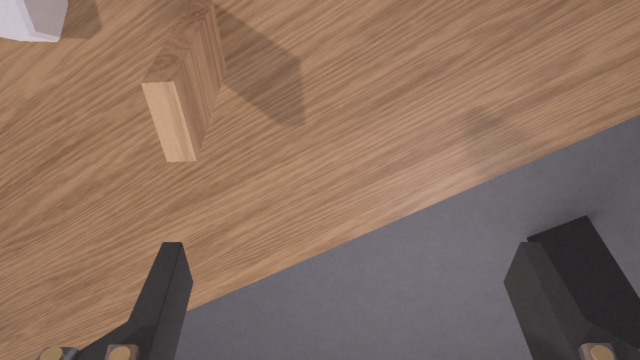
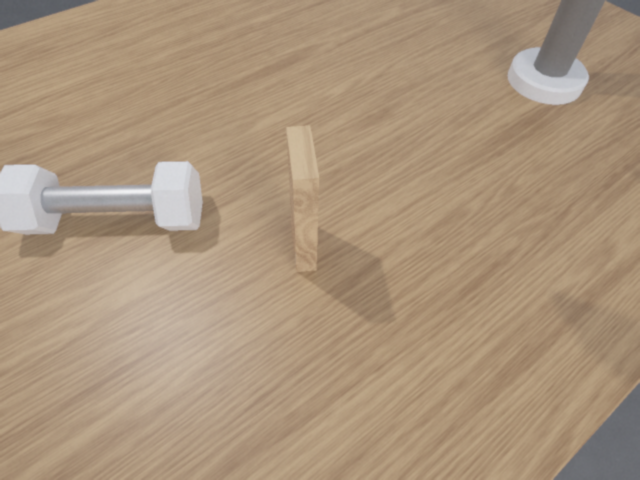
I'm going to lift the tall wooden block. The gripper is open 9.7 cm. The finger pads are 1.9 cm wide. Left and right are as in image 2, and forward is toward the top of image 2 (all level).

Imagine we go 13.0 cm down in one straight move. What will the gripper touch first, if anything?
Nothing
